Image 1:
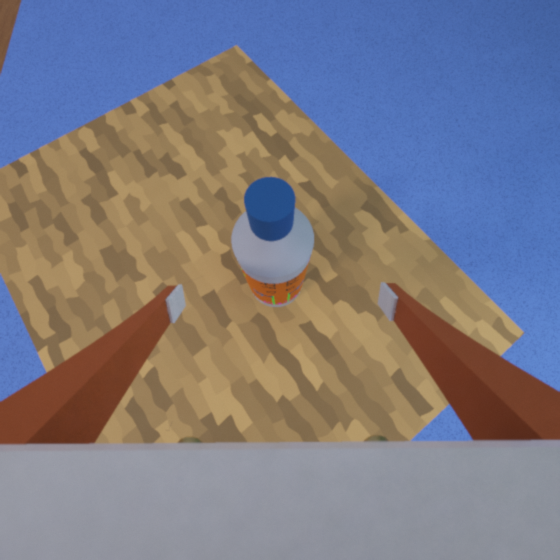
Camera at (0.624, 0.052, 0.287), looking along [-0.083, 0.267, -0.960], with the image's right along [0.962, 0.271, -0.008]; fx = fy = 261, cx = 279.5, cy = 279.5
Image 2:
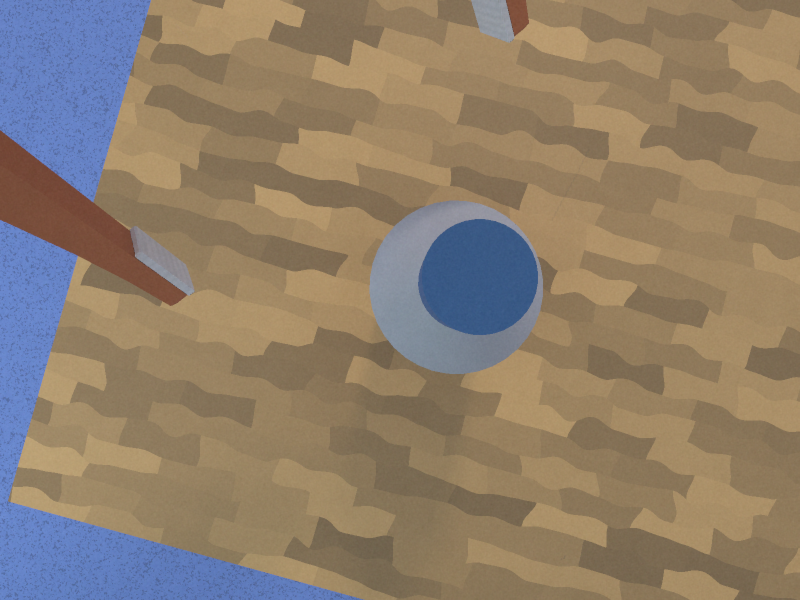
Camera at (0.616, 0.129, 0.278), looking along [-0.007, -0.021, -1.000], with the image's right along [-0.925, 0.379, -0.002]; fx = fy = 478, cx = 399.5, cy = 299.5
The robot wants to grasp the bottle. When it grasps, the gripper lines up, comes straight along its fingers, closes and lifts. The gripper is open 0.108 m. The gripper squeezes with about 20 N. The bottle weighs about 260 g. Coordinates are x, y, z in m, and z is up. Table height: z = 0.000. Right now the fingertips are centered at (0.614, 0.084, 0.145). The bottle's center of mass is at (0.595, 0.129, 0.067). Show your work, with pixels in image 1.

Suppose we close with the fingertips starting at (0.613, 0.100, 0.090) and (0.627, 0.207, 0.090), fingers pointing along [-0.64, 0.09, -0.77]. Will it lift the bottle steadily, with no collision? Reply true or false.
Open fingertips: (285, 289) and (333, 179)
Their height above the table: 0.090 m
Way in: clear.
The fingers overlap it by 0.020 m from their tips.
They only catch its edge, so the first finger pushes it aside.
Answer: false
